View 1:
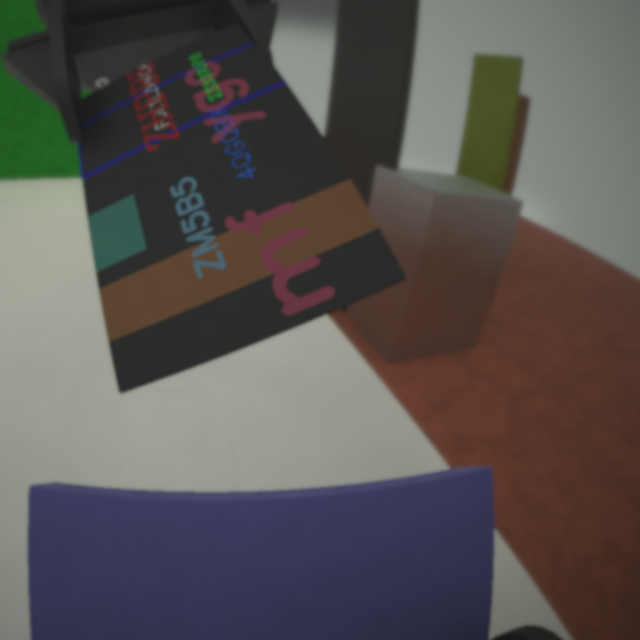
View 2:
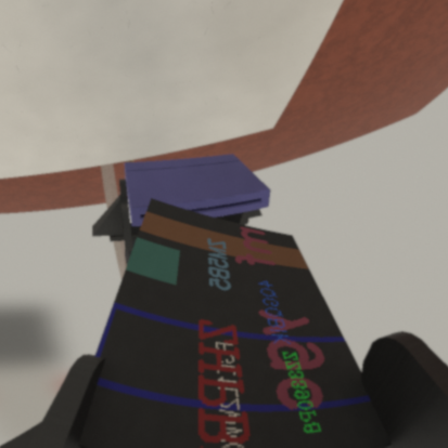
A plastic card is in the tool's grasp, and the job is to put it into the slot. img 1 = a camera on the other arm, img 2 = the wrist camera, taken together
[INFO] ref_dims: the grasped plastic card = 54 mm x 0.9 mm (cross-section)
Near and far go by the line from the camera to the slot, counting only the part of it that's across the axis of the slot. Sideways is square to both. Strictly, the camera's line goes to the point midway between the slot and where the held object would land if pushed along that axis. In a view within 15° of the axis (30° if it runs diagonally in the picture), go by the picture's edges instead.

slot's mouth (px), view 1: [271, 492]
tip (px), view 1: [258, 342]
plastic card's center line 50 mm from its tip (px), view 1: [184, 139]
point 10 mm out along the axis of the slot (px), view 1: [270, 421]
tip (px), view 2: [224, 220]
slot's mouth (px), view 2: [204, 209]
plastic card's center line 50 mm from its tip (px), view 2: [238, 324]
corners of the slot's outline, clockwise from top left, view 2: [143, 214], [260, 198], [260, 201], [143, 217]
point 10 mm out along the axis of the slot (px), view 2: [211, 221]
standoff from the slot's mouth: 24.0 mm
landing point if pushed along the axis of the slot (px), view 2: [204, 190]
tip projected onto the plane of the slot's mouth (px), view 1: [262, 487]
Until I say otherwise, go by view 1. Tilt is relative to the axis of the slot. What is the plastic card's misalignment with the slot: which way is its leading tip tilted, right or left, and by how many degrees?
Right, 16.6 degrees
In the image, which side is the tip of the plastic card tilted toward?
Right
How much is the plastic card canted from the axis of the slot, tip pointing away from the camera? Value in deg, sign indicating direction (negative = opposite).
-2.5
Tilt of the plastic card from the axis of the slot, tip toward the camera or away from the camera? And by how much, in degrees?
toward, 2.5 degrees
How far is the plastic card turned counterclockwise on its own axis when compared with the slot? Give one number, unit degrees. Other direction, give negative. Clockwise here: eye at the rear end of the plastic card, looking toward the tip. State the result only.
-18.6
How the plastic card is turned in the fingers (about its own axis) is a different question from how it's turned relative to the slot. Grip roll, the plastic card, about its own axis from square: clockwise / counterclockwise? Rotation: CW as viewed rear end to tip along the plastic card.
clockwise
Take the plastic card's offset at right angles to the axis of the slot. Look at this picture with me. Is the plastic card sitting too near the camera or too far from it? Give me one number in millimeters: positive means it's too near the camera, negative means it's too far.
-9.7 mm
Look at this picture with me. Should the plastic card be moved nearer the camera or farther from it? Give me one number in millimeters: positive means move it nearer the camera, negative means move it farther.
+9.7 mm
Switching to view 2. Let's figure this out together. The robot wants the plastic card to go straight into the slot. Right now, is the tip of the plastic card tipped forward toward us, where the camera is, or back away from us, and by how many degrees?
Back away from us, 11.3 degrees.
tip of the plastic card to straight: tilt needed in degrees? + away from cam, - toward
-11.3°
